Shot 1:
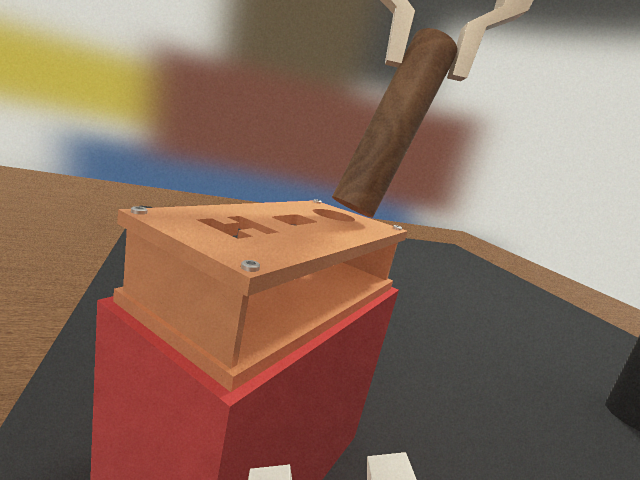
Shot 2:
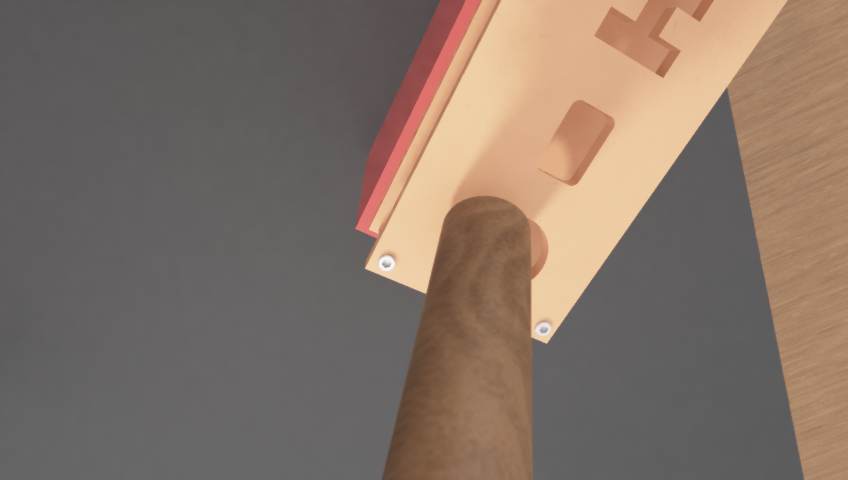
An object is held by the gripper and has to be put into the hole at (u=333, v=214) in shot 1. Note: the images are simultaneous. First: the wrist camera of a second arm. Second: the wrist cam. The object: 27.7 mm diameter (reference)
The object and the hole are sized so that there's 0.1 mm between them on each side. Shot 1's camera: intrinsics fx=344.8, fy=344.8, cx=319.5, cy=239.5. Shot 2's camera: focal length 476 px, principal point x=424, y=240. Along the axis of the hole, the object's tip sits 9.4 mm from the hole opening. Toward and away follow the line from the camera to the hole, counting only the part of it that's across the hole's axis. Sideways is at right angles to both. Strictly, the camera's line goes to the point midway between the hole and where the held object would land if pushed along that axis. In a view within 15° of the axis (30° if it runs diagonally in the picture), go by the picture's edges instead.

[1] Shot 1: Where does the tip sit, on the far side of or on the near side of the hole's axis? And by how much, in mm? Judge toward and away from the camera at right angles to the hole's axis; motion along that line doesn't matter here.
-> near side, 11.7 mm
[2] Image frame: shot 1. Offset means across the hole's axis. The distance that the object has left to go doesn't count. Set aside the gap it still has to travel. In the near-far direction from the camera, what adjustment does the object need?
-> Move it farther from the camera.
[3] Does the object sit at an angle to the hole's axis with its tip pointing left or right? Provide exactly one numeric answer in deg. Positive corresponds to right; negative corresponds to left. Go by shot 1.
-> -14
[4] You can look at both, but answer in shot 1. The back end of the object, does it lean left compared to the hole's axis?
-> no
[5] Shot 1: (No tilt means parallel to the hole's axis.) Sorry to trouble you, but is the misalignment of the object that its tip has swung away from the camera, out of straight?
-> No
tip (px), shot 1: x=352, y=207
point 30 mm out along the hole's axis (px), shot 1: x=344, y=168
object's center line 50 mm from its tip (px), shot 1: x=390, y=133
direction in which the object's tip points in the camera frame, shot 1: [-0.46, 0.89, 0.01]
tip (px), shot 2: x=485, y=233
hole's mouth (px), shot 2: x=508, y=253
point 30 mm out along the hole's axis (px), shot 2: x=532, y=297
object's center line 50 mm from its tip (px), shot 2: x=470, y=362
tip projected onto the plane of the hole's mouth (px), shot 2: x=480, y=222
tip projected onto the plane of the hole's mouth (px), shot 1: x=348, y=222
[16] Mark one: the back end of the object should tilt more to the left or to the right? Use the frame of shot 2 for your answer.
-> right
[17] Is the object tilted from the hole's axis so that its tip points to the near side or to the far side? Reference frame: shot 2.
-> near side
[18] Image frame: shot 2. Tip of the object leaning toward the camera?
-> Yes
